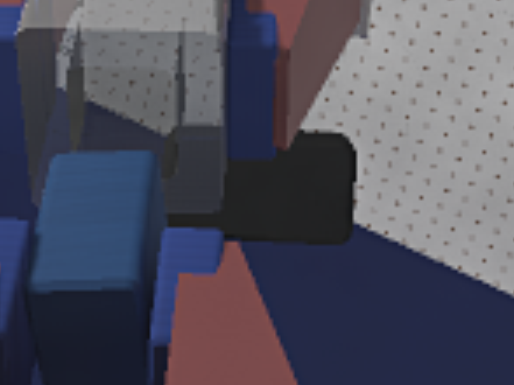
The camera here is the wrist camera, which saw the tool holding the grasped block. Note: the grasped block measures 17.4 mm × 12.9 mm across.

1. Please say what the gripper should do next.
Turn the grasped block 5 deg clockwise, as seen from its tail end. Shift the grasped block 2 mm toward the camera. Then slide it straight in.
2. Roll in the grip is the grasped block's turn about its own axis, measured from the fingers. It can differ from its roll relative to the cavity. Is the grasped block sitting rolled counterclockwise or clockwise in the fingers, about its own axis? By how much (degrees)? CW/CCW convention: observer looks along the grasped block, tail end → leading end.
counterclockwise, 7 deg
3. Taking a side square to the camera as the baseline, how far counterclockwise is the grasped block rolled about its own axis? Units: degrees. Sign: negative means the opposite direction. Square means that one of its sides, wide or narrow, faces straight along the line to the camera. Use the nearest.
14
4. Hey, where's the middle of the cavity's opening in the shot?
(123, 125)
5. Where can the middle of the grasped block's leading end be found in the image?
(112, 202)
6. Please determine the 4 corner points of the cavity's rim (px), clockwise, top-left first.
(65, 66), (175, 69), (178, 180), (73, 177)
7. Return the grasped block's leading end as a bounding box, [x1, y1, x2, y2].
[57, 150, 165, 251]
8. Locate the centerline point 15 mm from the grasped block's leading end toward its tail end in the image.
(97, 293)
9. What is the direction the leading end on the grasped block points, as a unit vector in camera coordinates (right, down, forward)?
[0.00, -0.56, 0.83]
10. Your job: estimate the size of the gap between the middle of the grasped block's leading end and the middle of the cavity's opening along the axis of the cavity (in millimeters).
12 mm
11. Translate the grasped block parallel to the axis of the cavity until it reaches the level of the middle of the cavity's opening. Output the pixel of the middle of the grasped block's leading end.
(123, 136)
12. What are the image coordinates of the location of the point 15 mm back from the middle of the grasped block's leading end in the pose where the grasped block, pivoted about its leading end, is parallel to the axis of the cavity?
(97, 293)
